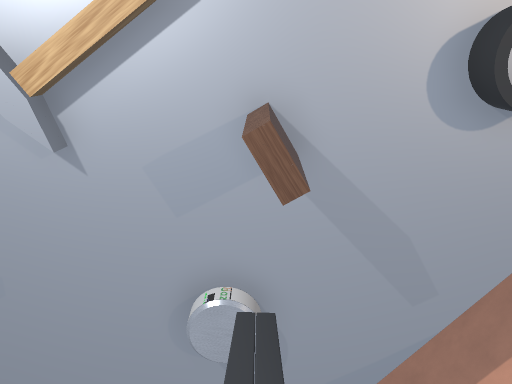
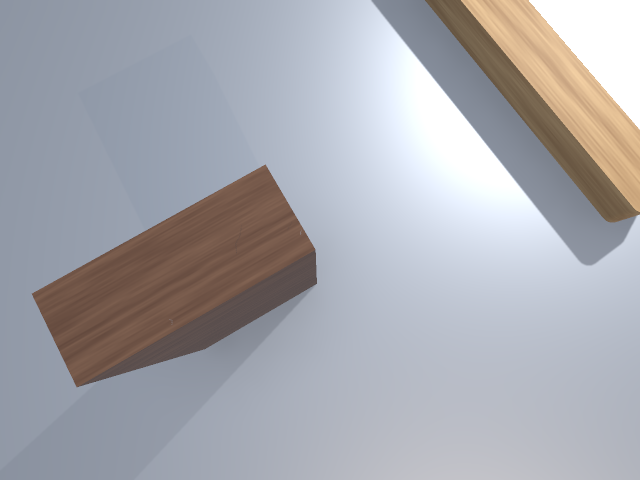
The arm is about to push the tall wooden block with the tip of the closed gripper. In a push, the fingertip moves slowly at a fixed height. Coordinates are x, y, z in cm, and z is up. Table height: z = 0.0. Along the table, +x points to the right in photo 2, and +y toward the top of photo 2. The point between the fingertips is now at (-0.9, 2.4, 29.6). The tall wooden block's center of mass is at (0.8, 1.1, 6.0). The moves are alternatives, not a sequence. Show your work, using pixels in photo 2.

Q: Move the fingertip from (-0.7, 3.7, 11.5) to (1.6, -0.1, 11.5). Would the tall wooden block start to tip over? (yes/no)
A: Center of mass: (225, 286)
Path: (125, 168) to (209, 324)
The push is 11.5 cm up, and the edge of the base is 1.2 cm past the center of mass.
Tipping takes table friction over about 0.1, and most tables have more.
Answer: yes

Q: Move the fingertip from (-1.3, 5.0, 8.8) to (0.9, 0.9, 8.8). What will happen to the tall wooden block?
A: Center of mass: (225, 286)
Path: (144, 157) to (210, 287)
The push is 8.8 cm up, and the edge of the base is 1.2 cm past the center of mass.
Tipping takes table friction over about 0.1, and most tables have more.
Answer: It starts to tip over.
